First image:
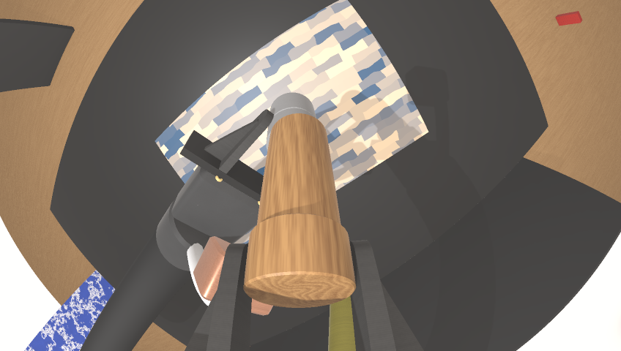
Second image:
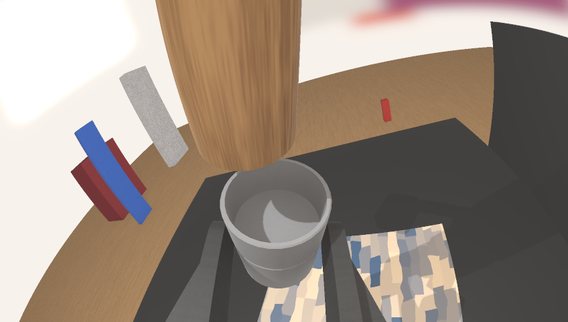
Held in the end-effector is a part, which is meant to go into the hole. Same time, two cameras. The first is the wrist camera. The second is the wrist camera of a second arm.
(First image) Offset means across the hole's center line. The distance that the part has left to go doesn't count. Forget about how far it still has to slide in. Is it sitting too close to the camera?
Yes
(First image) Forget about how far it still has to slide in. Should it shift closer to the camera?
No
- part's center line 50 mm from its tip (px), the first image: (298, 231)
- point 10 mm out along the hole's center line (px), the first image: (295, 156)
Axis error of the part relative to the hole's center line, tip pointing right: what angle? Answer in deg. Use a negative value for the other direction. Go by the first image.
+3
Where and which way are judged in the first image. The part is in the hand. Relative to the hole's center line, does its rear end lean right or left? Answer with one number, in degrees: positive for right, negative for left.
-3
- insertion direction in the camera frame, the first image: [-0.10, -0.64, 0.76]
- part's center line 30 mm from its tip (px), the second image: (230, 12)
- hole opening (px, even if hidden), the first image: (294, 145)
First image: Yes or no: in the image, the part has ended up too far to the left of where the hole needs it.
No
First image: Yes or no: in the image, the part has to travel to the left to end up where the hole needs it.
Yes
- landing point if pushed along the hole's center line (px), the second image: (250, 168)
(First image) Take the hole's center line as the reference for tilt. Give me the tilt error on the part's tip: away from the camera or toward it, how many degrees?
Toward the camera, 3°
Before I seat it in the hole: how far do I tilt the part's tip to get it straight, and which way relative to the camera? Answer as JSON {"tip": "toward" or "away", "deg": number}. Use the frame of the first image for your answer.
{"tip": "away", "deg": 3}
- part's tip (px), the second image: (245, 131)
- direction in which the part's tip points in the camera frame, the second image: [0.00, 0.66, 0.75]
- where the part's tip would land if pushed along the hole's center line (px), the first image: (297, 124)
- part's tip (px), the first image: (298, 138)
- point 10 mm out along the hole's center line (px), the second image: (274, 169)
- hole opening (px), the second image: (275, 195)
